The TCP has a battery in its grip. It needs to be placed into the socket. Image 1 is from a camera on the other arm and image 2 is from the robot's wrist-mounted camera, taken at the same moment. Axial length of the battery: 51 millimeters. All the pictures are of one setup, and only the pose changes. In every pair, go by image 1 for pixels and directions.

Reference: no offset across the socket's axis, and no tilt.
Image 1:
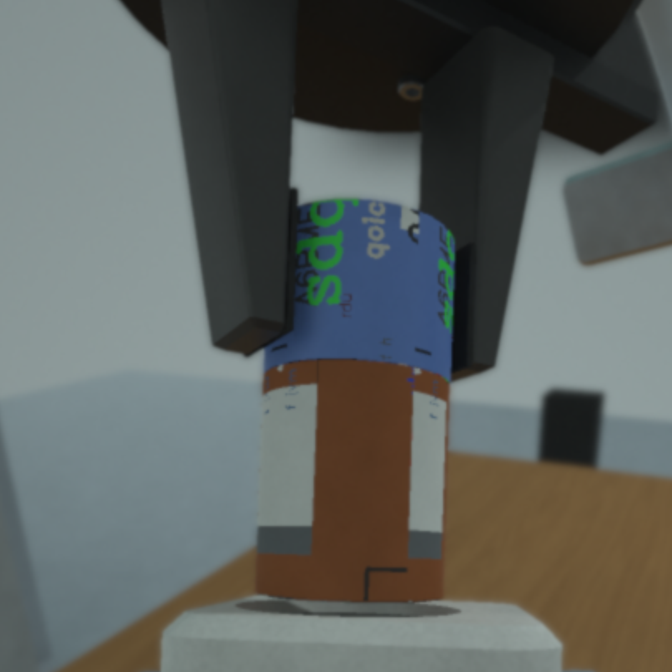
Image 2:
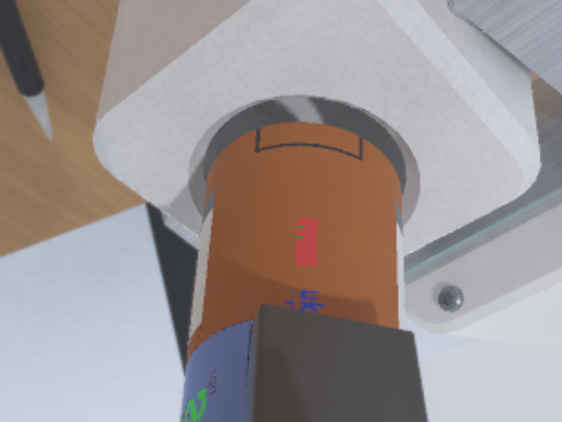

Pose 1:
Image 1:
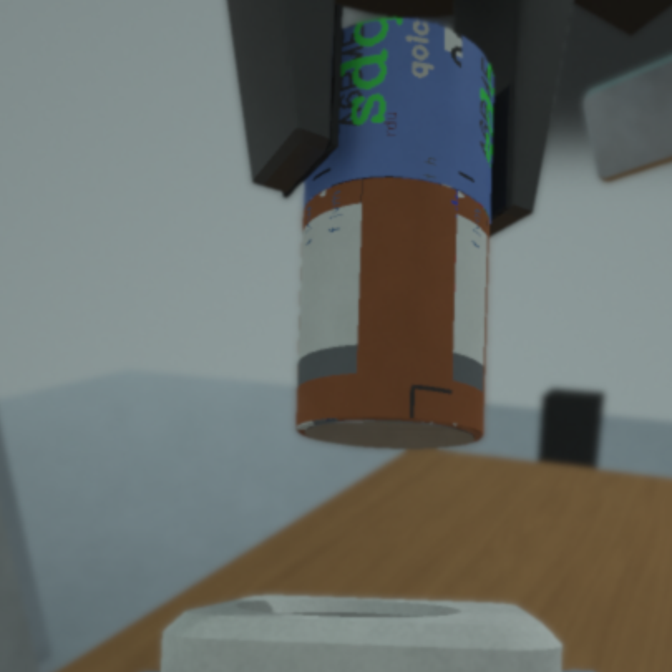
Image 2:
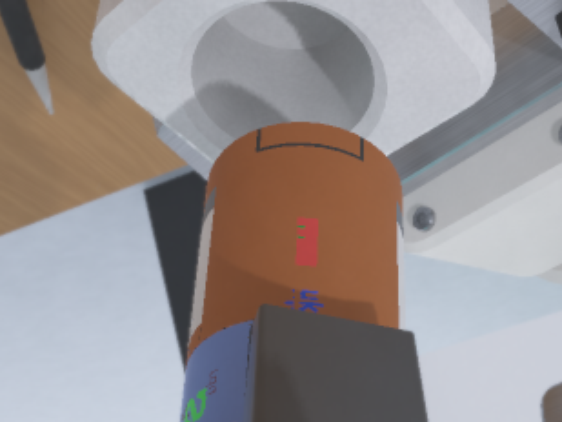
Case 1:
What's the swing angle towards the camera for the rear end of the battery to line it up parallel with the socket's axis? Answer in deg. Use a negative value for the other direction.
0
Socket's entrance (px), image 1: x=349, y=607

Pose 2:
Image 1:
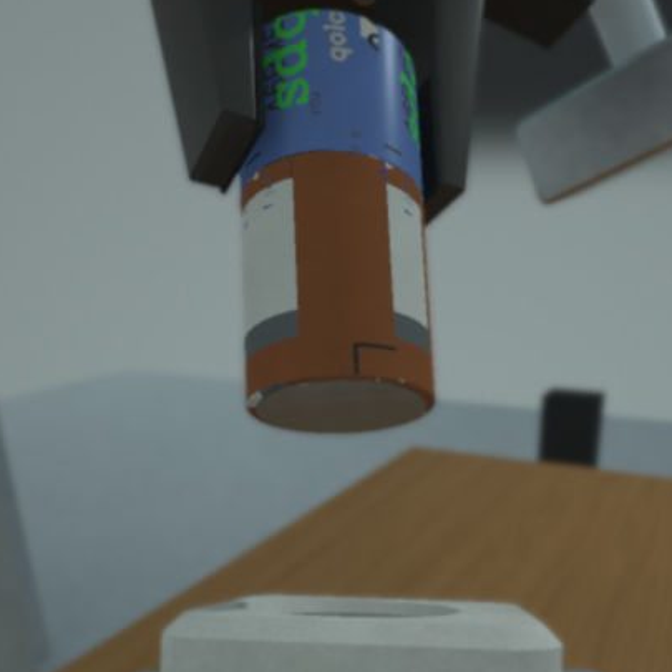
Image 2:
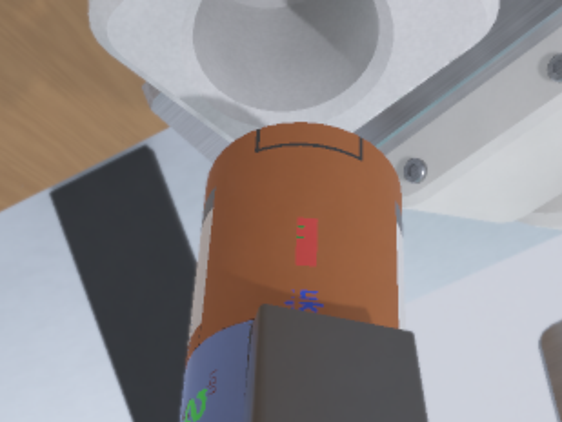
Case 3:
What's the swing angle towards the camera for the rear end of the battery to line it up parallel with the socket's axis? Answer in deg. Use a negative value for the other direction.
7
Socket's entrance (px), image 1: x=349, y=607

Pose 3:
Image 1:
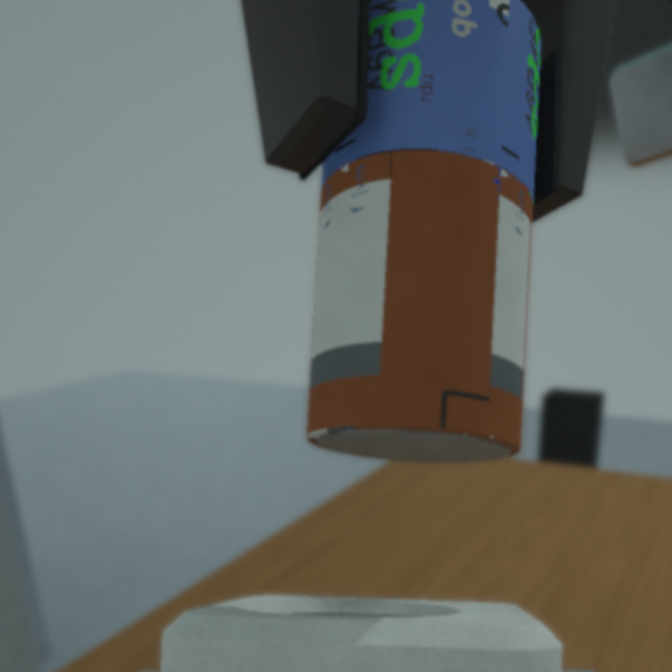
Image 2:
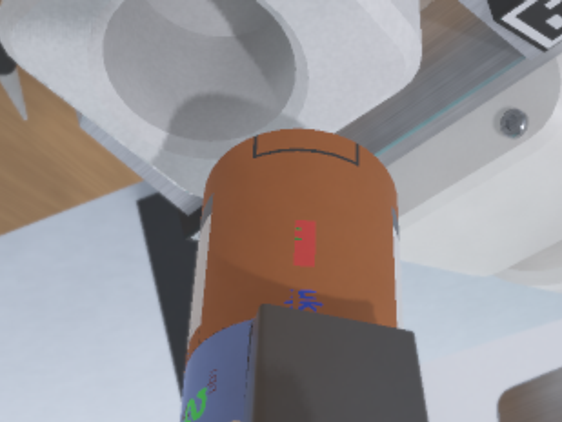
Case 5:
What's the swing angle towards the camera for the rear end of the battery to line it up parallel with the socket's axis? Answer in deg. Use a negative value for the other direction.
1
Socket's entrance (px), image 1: x=349, y=607
